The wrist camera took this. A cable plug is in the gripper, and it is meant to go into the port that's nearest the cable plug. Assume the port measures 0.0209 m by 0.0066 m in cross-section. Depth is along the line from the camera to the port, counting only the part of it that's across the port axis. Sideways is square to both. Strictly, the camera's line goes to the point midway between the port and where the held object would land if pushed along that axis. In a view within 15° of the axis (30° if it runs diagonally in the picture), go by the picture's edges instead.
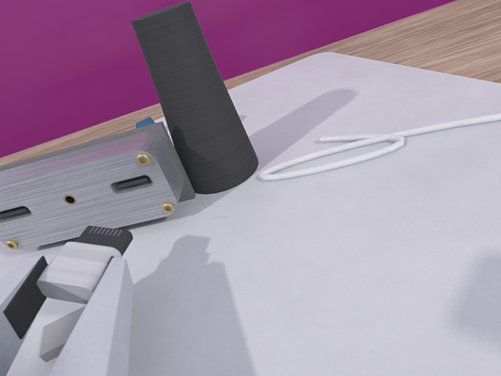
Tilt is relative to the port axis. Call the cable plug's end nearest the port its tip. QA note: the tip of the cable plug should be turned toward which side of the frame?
Left

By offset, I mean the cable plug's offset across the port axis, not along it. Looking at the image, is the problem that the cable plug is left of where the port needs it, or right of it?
It's right of it.

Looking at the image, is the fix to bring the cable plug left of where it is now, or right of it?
The fix is to bring it left.

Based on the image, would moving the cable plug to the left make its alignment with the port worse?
No

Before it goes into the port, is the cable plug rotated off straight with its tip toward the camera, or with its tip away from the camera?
It's rotated with its tip toward the camera.

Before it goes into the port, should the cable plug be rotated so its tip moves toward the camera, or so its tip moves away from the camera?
It should be rotated so its tip moves away from the camera.

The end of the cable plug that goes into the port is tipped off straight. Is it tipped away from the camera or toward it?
toward

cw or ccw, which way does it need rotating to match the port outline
ccw

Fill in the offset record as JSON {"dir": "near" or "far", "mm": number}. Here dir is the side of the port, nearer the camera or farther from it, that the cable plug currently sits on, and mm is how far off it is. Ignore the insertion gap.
{"dir": "far", "mm": 1.2}
